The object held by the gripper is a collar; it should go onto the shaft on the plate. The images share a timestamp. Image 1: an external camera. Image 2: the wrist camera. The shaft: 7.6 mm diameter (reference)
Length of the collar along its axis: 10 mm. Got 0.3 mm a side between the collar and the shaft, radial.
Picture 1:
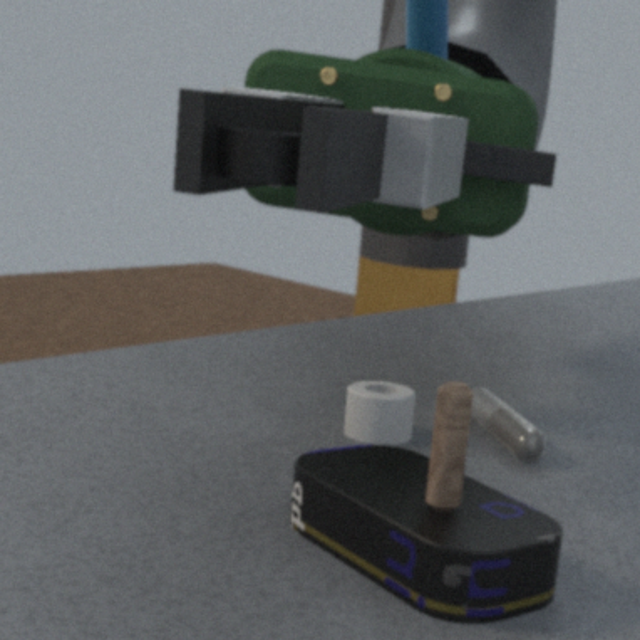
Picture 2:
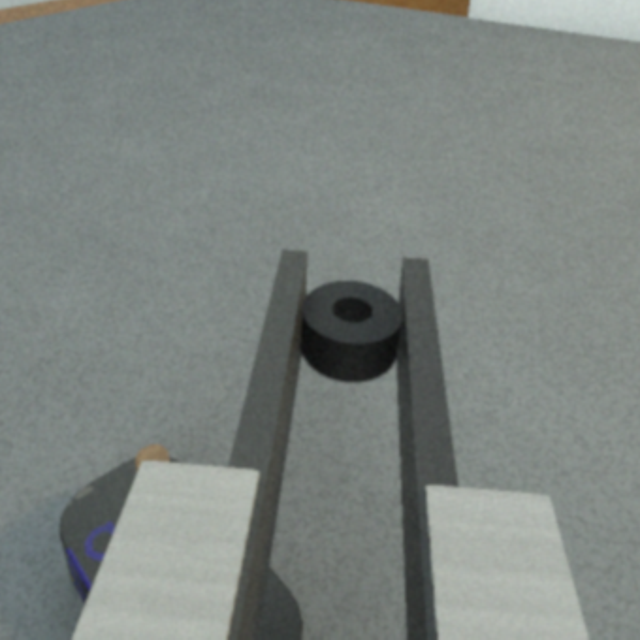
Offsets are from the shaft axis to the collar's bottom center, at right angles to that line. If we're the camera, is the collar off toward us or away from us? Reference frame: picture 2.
toward us
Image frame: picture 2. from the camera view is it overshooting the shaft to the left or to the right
to the right
